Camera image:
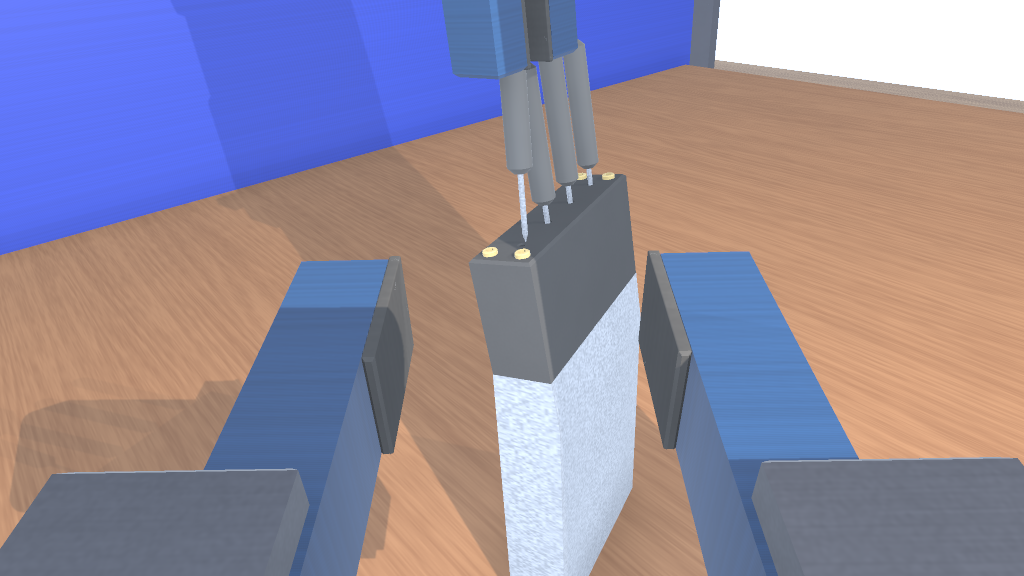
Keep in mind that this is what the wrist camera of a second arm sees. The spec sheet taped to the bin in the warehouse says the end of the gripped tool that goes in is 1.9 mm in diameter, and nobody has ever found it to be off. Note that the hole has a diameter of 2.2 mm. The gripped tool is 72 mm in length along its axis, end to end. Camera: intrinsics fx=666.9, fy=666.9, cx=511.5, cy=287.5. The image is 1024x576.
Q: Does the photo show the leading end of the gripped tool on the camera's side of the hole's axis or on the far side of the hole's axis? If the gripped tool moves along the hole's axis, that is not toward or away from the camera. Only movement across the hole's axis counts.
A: far side
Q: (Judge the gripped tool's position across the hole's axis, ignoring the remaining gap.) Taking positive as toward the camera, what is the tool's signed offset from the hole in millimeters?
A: -1.7 mm
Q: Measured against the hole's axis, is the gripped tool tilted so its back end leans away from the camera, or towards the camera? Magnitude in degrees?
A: away, 5 degrees
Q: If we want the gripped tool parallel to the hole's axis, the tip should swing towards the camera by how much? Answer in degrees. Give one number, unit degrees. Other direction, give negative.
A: -5
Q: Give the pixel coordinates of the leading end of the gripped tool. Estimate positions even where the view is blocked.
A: (525, 241)
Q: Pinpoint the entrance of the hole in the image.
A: (521, 244)
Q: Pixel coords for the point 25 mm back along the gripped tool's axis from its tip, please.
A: (519, 167)
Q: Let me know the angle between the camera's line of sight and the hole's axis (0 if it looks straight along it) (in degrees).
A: 68 degrees
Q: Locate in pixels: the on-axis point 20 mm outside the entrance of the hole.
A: (511, 188)
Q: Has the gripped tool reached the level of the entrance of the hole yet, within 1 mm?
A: yes
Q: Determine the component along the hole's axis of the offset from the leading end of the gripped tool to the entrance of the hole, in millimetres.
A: 0.2 mm
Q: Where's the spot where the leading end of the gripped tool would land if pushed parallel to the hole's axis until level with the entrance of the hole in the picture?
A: (525, 242)
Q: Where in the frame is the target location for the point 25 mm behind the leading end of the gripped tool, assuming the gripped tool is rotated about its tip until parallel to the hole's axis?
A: (513, 170)
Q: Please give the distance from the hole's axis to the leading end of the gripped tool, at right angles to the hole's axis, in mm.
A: 2.2 mm
